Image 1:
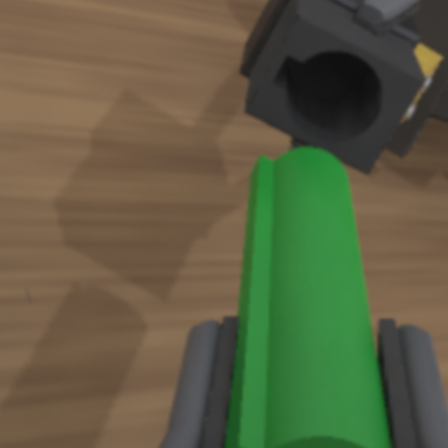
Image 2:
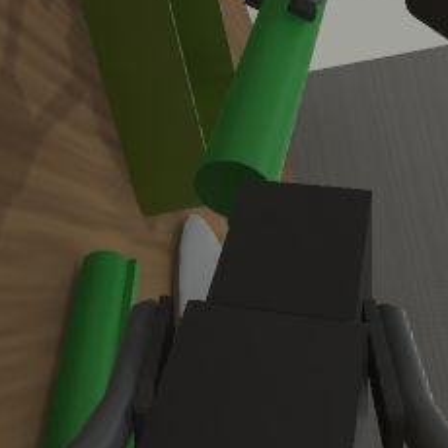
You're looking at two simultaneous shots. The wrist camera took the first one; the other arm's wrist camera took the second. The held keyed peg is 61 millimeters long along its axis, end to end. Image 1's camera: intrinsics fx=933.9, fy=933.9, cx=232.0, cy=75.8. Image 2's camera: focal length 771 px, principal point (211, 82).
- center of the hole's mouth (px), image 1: (334, 97)
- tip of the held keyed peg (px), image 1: (306, 187)
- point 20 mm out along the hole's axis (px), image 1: (340, 147)
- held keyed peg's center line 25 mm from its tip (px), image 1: (310, 274)
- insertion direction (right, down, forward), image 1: [0.07, -0.29, 0.96]
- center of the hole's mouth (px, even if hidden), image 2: (311, 236)
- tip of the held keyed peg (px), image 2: (233, 191)
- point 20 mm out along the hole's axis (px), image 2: (330, 143)
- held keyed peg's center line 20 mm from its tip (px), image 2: (261, 106)
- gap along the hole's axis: 5 mm
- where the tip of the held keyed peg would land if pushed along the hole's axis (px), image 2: (224, 217)
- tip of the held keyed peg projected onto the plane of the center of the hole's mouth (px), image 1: (306, 172)
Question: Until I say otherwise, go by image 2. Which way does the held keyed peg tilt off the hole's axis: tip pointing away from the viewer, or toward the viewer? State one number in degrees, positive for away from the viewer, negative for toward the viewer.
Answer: 1
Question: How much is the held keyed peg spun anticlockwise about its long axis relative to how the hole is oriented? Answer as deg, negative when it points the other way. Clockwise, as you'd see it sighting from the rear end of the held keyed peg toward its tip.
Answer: 2
